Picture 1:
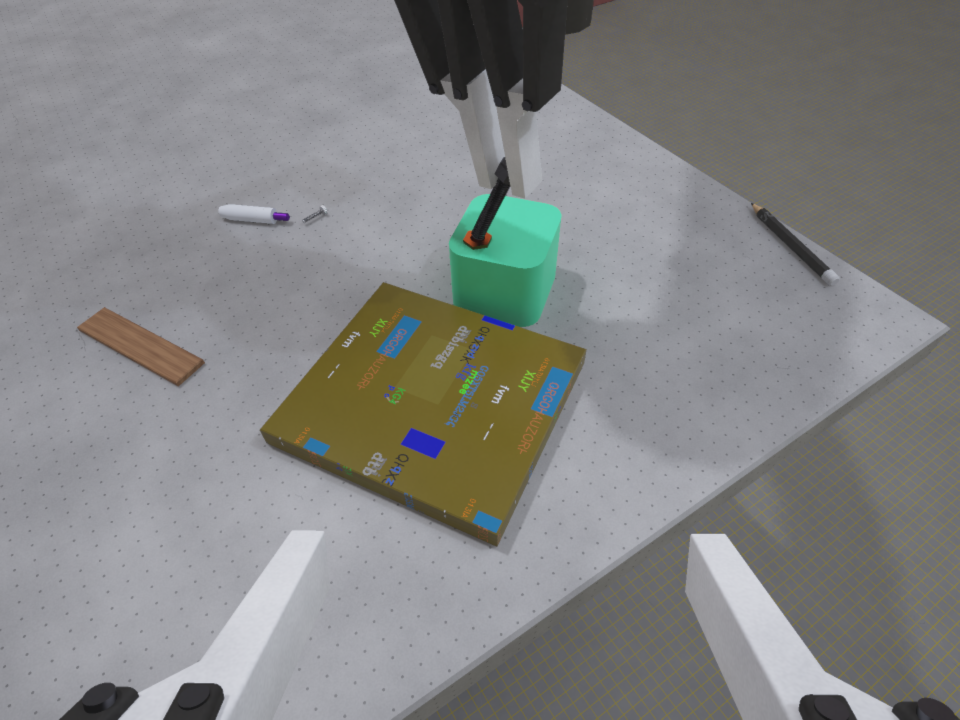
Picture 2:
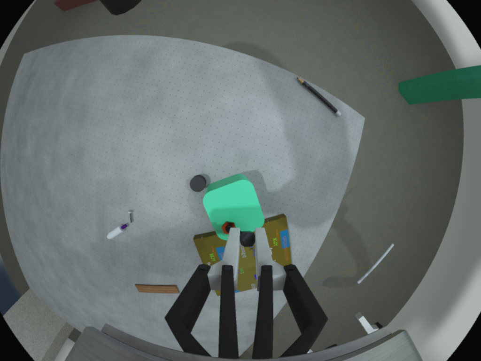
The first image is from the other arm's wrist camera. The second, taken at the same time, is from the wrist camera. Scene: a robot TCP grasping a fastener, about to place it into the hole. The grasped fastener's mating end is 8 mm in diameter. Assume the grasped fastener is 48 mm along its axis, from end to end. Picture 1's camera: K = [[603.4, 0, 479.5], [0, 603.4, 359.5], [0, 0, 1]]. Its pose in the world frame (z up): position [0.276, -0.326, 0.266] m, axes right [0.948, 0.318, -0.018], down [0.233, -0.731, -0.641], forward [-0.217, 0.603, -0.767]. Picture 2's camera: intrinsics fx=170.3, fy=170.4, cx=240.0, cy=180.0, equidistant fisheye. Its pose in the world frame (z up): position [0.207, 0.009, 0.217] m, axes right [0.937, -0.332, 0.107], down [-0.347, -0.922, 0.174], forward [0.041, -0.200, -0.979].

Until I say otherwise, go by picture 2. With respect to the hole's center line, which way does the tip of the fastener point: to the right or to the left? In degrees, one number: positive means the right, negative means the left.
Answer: -19
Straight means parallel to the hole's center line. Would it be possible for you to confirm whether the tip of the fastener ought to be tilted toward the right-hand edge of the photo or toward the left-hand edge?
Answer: It ought to be tilted toward the right-hand edge.
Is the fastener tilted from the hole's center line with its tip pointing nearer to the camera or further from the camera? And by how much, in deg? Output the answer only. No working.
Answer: Further, 13 deg
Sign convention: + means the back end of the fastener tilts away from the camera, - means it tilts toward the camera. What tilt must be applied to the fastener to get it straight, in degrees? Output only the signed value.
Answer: +13
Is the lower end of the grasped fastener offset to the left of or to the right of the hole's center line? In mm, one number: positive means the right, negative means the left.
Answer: -0.2
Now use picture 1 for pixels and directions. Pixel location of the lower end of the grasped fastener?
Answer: (477, 235)
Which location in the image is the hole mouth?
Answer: (477, 237)
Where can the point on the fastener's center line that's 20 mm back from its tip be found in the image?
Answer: (491, 208)
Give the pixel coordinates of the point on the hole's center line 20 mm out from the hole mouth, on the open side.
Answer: (476, 208)
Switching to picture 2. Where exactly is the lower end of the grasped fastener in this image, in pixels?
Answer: (228, 229)
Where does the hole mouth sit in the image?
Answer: (229, 228)
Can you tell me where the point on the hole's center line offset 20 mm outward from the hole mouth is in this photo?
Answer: (229, 237)
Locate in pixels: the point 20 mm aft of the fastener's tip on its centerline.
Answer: (236, 232)
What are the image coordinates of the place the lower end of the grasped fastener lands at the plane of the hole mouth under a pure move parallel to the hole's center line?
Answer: (228, 228)
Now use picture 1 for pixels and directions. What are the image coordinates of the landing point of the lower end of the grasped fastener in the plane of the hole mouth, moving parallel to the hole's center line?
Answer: (477, 237)
